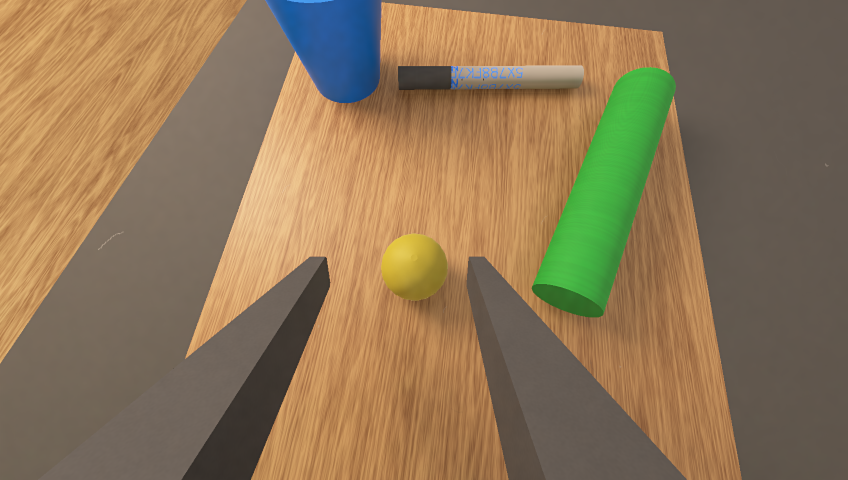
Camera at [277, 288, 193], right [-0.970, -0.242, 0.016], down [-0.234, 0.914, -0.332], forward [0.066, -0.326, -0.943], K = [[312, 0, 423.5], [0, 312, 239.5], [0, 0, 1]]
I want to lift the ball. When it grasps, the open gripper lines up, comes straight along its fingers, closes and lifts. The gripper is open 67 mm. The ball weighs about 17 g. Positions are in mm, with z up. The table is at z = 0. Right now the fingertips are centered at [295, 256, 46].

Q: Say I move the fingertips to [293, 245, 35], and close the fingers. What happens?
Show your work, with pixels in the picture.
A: Open fingertips: [345, 257] and [472, 257]
Their height above the table: 35 mm
Way in: clear.
The fingers overlap it by 8 mm from their tips.
They meet a corner or a slope.
That's too steep for friction to hold.
Answer: It slips out of the fingers as they lift.

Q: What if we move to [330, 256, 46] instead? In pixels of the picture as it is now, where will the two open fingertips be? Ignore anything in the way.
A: [261, 253] and [398, 253]

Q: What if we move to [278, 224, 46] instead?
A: [382, 220] and [512, 220]

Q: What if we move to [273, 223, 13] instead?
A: [396, 241] and [505, 241]

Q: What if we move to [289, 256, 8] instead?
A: [355, 288] and [467, 288]
